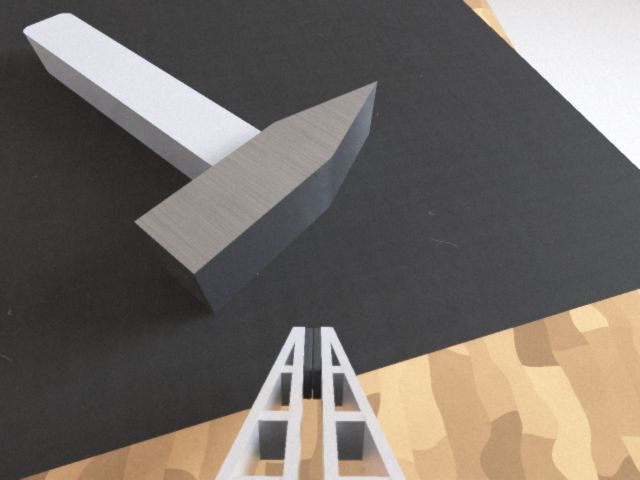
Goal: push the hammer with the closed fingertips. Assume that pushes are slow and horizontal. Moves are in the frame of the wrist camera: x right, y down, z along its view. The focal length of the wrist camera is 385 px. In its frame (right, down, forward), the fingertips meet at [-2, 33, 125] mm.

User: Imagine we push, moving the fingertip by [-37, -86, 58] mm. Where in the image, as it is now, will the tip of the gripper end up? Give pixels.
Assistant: [236, 127]

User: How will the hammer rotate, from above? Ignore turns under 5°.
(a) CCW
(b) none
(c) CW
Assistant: c

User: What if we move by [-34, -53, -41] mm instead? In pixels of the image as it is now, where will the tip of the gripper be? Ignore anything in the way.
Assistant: [153, 146]
